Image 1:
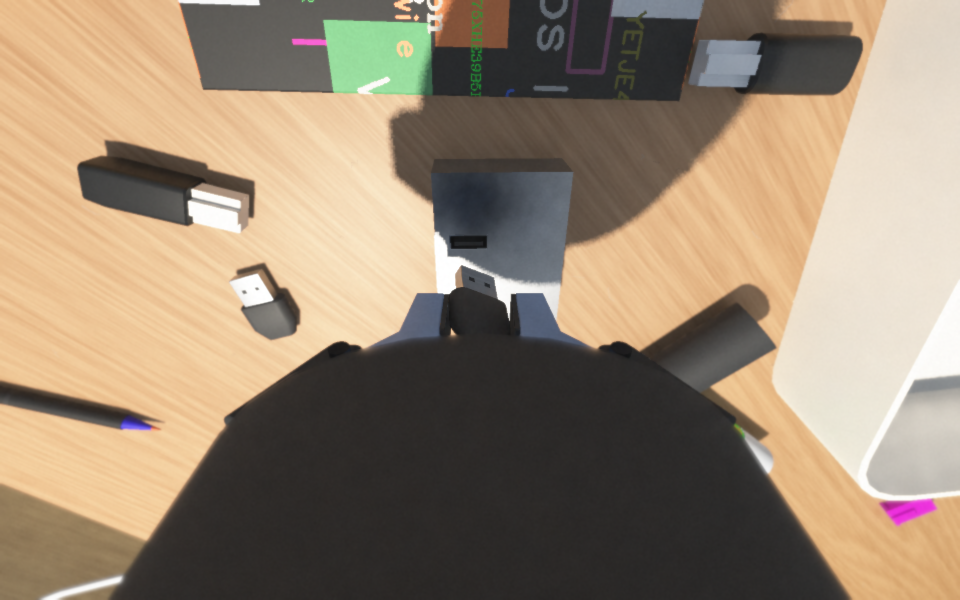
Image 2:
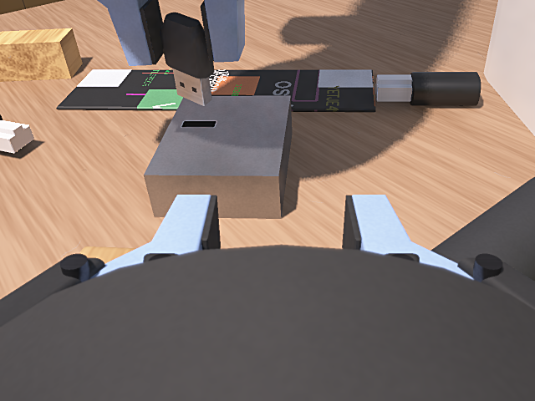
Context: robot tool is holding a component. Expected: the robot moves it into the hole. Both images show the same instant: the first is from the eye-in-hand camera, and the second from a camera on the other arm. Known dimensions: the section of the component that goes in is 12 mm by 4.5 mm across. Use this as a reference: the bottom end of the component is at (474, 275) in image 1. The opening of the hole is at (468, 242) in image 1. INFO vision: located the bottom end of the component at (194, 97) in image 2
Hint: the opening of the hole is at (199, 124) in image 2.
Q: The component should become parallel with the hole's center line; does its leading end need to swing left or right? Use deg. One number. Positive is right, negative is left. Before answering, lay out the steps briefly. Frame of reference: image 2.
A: Leading end at (194, 97)
20 mm back along its center line: (186, 45)
If it were straight, that would be at (185, 40)
The difference has a component of 0.2 px right
At about 3.18 px/mm, that's 0.2 / 3.18 = 0.1 mm
Its rear end leans asin(0.1 / 20) = 0° that way
So: 0
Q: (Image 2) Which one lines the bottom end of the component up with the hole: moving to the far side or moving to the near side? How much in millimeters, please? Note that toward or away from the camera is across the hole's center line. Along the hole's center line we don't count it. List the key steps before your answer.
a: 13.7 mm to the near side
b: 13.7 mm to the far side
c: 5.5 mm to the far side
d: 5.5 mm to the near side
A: Image 2: leading end at (194, 97), hole at (199, 124)
Image 1: leading end at (474, 275), hole at (468, 242)
Let g be the gap along the axis, d the offset away from image 2's camera, and s the offset to the right in image 2
s ≈ 0.0 mm
In image 2 it looks 9.2 mm out along the axis: 0.88 g + 0.47 d = 9.2
In image 1 it looks 10.3 mm out along the axis: 0.41 g - 0.88 d - 0.25 s = 10.3
Solving: g = 13.4 mm, d = -5.5 mm
So: c
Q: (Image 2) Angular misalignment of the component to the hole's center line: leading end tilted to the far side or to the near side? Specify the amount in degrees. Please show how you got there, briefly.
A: If it were straight, the component would be seen about 65° from end-on
It's seen about 54° from end-on
Its rear end leans 65 - 54 = 11° to the near side, so its leading end points to the far side
So: 11° to the far side
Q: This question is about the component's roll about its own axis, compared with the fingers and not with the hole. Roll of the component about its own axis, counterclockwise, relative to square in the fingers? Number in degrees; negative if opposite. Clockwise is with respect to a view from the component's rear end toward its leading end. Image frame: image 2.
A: -29
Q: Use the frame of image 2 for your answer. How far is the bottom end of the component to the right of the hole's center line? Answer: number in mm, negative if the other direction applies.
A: 0.0
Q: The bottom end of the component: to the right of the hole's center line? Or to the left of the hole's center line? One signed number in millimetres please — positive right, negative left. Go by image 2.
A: 0.0
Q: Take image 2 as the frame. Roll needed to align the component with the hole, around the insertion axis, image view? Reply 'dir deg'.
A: ccw 29
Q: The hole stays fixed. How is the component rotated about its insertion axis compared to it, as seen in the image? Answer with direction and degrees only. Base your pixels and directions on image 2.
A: clockwise 29 degrees
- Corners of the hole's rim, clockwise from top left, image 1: (449, 235), (487, 235), (487, 248), (450, 249)
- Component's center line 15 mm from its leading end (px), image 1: (478, 308)
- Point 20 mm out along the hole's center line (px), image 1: (469, 270)
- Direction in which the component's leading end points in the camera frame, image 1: [-0.09, -0.67, 0.74]
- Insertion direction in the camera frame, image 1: [-0.03, -0.52, 0.85]
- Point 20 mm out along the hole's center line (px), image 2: (190, 73)
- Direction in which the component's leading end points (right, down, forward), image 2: [0.00, 0.67, 0.75]
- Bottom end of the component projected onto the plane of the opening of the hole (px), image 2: (200, 131)
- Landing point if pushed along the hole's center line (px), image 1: (473, 256)
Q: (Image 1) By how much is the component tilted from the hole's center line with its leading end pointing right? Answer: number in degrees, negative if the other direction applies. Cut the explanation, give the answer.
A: -3
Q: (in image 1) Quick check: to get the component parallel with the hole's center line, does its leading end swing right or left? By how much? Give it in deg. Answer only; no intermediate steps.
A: 3° right
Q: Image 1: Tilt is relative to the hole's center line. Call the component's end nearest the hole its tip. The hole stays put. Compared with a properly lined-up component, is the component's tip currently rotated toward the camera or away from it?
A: The tip is rotated 11° toward the camera.
